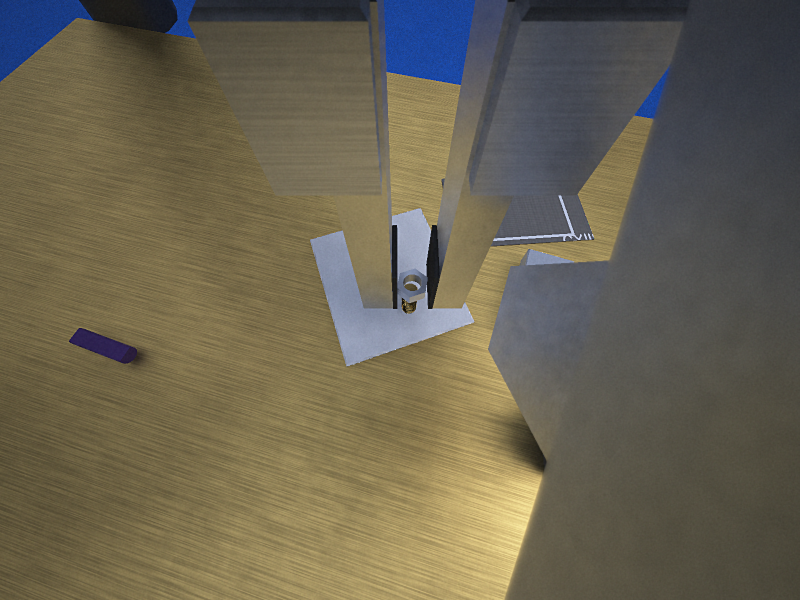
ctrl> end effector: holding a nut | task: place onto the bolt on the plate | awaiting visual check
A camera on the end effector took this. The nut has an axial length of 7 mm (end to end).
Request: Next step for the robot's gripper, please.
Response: Shift the nut 0.0009 m left and 0.0014 m away from the camera. Then slide it straight on.
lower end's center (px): (412, 289)
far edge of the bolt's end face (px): (410, 283)
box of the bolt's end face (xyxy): [402, 283, 417, 297]
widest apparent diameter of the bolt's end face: 16 px
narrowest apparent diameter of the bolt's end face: 14 px
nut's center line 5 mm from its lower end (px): (412, 284)
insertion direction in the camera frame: [0.00, 0.40, 0.92]
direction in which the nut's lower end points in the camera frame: [0.00, 0.40, 0.92]
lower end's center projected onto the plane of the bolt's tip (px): (411, 293)
